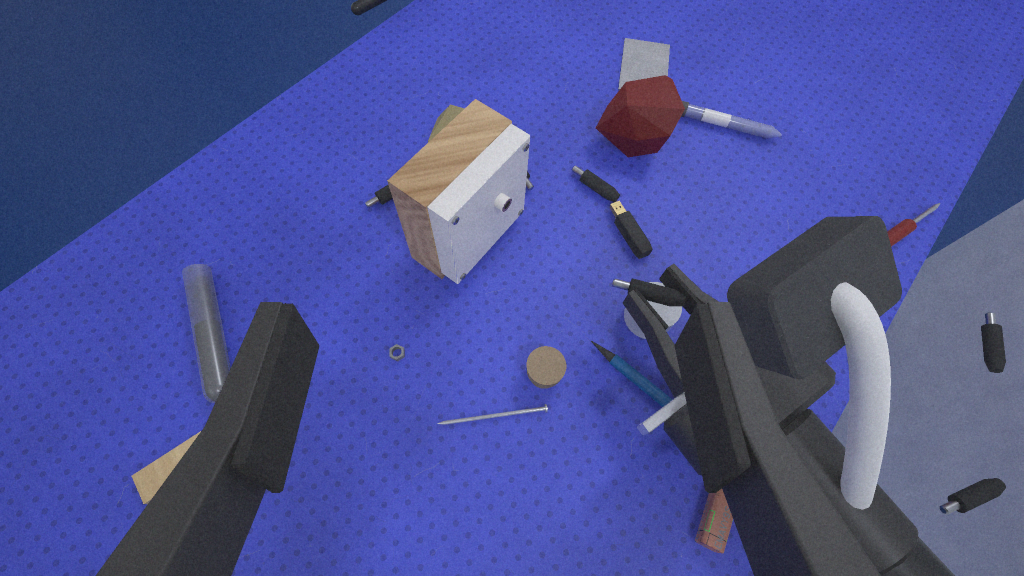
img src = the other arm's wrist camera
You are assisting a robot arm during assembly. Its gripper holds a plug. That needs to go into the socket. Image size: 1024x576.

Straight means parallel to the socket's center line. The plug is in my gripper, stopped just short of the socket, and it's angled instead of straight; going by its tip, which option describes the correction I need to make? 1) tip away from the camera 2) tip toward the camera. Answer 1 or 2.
1
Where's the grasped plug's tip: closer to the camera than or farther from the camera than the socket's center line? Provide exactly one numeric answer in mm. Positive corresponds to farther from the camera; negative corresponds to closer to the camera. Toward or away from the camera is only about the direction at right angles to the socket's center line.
+5.6
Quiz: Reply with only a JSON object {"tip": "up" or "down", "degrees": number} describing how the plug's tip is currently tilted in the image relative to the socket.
{"tip": "down", "degrees": 19}
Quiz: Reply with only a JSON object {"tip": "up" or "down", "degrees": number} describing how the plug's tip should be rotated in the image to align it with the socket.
{"tip": "up", "degrees": 19}
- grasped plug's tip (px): (612, 282)
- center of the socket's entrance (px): (507, 205)
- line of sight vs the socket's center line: 71°
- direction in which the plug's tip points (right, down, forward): [-0.96, -0.26, 0.11]
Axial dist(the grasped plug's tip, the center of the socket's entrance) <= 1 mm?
no
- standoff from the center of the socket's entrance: 84.5 mm
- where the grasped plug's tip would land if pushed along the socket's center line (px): (506, 211)
